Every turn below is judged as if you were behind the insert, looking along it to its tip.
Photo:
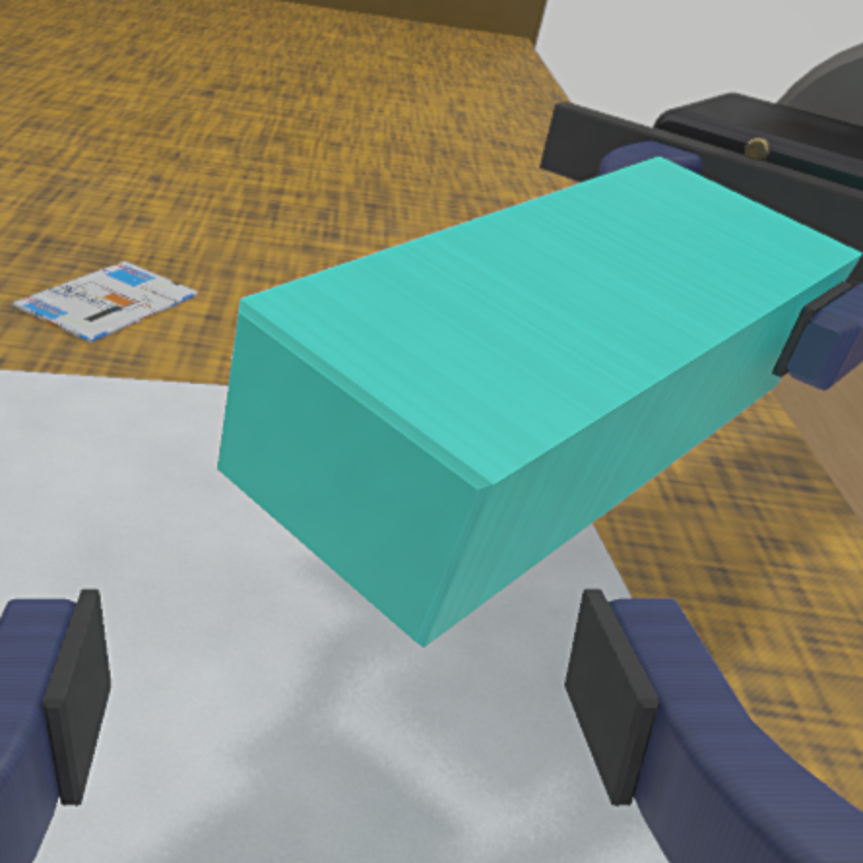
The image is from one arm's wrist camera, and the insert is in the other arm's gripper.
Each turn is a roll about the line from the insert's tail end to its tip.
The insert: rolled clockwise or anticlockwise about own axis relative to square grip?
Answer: anticlockwise
